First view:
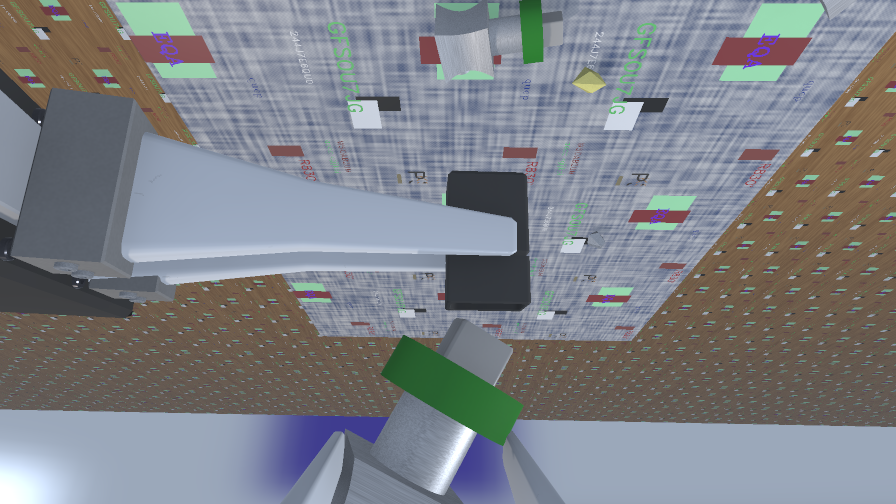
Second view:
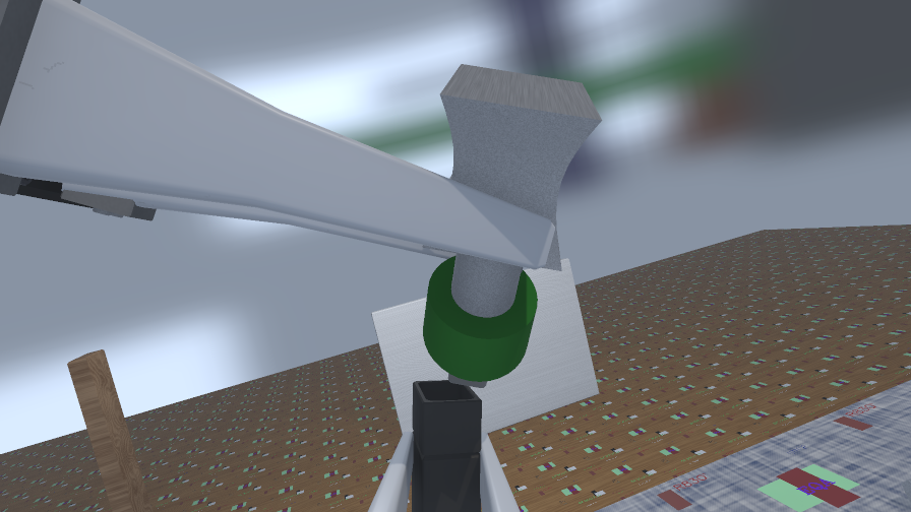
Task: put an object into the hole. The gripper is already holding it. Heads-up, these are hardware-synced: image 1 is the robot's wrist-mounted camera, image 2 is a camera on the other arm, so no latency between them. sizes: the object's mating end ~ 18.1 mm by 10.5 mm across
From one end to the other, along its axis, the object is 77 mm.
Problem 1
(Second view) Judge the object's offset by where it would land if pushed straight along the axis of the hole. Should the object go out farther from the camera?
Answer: No

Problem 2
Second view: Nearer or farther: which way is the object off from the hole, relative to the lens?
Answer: Farther

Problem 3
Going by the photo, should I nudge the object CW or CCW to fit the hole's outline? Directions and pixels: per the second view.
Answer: Nudge it 16° CCW.

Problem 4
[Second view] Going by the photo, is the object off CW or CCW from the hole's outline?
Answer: It's off 16° CW.

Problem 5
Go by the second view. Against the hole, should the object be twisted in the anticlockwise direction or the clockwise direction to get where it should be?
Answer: anticlockwise

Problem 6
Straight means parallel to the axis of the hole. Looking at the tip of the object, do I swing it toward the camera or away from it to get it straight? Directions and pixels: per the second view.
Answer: Toward

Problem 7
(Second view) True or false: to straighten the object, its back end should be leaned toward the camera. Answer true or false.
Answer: false

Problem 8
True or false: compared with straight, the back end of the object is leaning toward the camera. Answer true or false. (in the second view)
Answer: true

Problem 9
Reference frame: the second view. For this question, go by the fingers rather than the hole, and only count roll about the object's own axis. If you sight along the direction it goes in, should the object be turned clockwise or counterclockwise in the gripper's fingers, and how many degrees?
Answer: Counterclockwise, 15 degrees

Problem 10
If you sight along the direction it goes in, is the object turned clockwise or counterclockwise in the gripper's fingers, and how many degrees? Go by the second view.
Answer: Clockwise, 15 degrees

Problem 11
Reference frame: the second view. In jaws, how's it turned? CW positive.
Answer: +15°

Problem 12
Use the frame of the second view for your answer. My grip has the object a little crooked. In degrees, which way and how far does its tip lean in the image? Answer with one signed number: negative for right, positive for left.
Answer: 7°

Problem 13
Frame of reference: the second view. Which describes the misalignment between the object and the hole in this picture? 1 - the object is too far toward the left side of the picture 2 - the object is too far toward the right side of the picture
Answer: 2
